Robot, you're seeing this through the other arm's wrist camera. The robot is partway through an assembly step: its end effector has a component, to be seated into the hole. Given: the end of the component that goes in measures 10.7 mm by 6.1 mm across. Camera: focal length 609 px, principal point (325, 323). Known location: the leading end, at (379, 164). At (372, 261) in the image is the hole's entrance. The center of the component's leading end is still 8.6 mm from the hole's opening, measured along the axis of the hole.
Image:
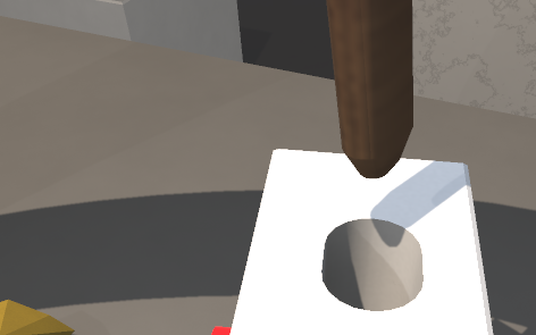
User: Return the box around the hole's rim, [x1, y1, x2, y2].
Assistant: [321, 218, 423, 310]
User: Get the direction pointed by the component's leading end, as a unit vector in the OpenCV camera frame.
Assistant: [0.11, 0.67, 0.73]
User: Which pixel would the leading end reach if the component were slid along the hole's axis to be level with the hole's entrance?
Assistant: (372, 220)
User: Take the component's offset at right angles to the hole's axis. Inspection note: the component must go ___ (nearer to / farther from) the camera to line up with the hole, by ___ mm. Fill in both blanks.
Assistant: Nearer to, 8.2 mm
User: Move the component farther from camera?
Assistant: No
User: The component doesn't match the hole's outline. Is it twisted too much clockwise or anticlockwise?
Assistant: clockwise
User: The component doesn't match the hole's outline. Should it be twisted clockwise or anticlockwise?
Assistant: anticlockwise
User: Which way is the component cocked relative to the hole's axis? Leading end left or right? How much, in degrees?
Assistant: 8.9 degrees right
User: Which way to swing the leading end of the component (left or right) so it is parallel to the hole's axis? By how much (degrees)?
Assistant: 8.9 degrees left
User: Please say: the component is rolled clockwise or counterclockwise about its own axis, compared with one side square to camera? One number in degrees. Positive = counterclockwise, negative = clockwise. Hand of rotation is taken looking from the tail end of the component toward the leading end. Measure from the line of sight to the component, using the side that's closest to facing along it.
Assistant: -31.6
